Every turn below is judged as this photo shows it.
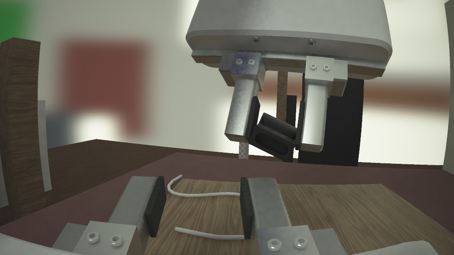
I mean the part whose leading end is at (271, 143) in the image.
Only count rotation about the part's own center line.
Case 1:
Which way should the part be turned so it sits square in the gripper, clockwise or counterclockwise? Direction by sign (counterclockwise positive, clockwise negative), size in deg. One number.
20
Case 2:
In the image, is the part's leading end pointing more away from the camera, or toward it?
toward
